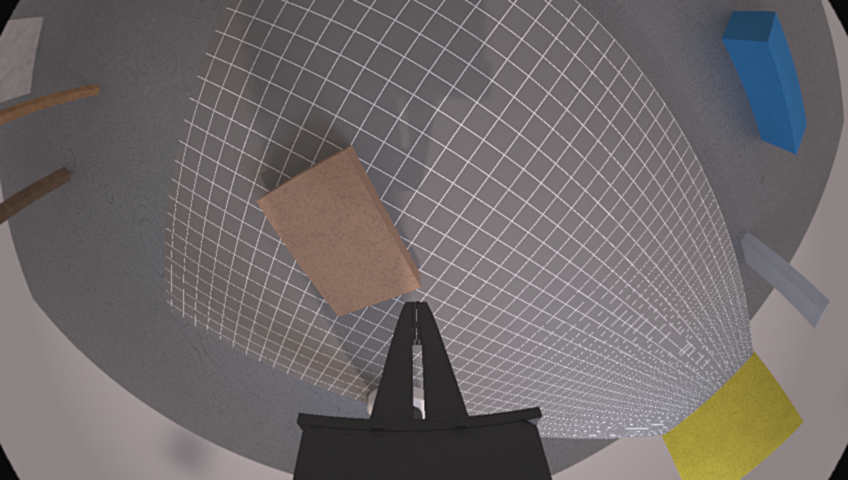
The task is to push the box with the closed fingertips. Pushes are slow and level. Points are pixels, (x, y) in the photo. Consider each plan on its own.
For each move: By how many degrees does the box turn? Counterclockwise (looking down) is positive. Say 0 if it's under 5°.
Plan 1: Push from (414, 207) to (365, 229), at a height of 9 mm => 0
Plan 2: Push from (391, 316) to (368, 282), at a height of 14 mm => 0
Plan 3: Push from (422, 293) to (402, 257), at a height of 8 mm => 11
